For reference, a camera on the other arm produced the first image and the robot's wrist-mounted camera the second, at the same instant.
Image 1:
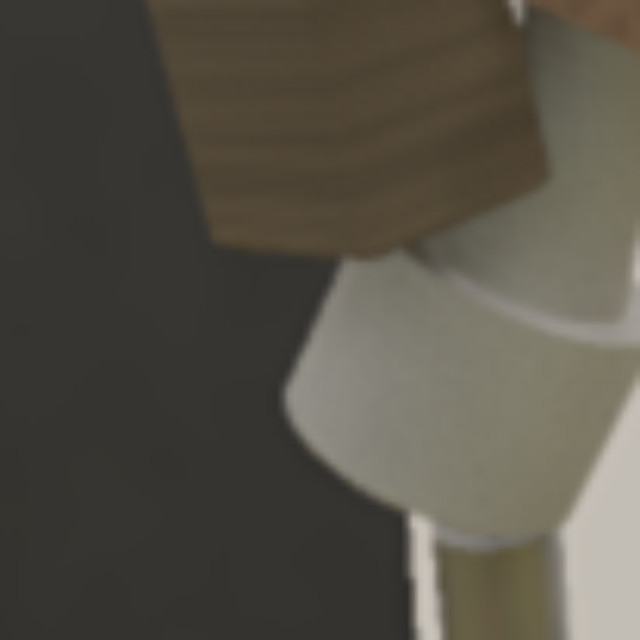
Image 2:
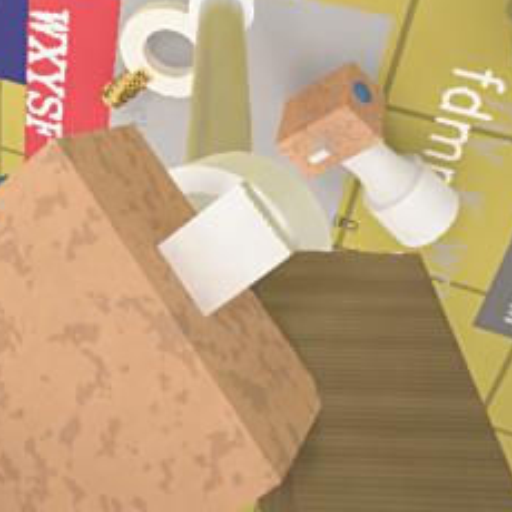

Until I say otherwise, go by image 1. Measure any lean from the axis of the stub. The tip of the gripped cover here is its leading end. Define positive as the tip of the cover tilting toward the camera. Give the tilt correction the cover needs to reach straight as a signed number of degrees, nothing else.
6

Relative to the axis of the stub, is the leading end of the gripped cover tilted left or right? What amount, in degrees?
Left, 28 degrees

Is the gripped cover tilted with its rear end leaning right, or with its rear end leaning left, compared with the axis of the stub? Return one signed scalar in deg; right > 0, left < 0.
28

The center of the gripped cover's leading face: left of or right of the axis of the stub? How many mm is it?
Left, 4 mm
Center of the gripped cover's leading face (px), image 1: [430, 452]
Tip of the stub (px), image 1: [496, 523]
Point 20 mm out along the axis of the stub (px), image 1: [470, 229]
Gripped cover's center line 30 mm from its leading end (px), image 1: [623, 42]
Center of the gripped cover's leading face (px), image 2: [242, 241]
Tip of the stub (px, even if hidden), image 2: [219, 193]
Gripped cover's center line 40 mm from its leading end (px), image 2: [84, 354]
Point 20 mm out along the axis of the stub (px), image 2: [217, 309]
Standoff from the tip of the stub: 5 mm
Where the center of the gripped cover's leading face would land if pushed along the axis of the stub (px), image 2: [241, 215]
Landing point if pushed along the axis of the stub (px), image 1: [438, 527]

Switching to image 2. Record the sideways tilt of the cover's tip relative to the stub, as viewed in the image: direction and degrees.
Right, 17°

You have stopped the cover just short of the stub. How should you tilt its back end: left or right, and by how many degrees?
Right, 17°

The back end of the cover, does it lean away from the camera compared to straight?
No
